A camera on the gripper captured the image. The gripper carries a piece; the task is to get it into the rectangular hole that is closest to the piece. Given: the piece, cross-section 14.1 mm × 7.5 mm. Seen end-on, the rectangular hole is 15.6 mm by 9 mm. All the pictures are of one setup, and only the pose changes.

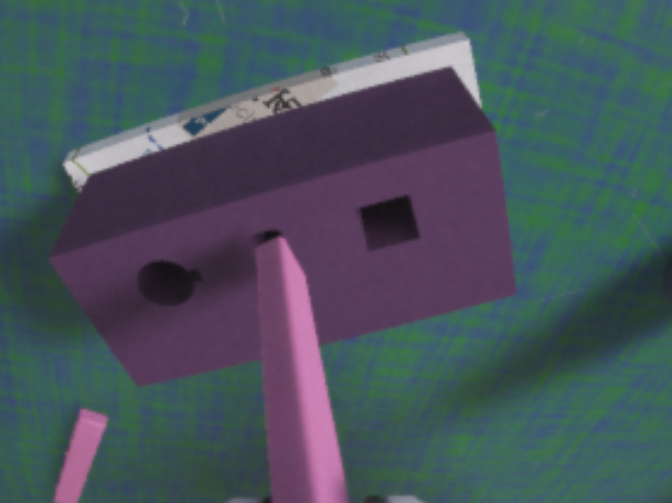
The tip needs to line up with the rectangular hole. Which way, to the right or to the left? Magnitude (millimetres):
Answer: left, 2.2 mm
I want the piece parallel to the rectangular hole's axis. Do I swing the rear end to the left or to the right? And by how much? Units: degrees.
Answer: left, 3°
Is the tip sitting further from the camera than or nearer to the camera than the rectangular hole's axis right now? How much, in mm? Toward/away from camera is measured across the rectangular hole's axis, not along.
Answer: nearer, 5.1 mm
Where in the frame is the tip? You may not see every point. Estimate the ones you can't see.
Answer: (280, 262)
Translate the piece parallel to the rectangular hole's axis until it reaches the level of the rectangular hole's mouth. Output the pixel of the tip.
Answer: (280, 239)
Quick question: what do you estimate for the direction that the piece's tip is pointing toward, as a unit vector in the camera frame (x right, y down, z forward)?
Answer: [-0.14, -0.45, 0.88]
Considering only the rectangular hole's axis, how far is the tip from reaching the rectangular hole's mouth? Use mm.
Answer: 9.8 mm

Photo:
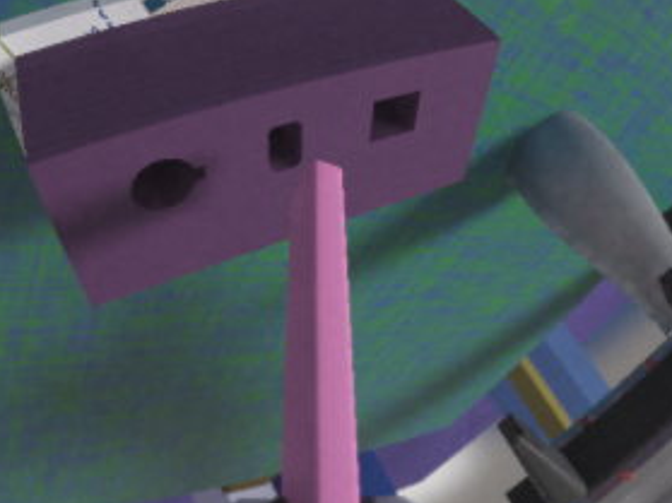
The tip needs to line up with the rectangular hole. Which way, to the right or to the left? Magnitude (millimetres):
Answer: left, 1.5 mm
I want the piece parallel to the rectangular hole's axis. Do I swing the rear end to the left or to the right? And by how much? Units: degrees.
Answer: right, 19°
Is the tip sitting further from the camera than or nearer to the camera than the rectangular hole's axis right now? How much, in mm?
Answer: nearer, 2.9 mm
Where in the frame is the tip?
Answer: (315, 184)
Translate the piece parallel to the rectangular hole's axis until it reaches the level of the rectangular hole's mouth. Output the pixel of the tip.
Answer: (286, 137)
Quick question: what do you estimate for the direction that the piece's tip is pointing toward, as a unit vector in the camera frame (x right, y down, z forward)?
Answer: [-0.03, -0.69, 0.73]
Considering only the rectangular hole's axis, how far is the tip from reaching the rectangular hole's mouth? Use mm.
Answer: 17.4 mm
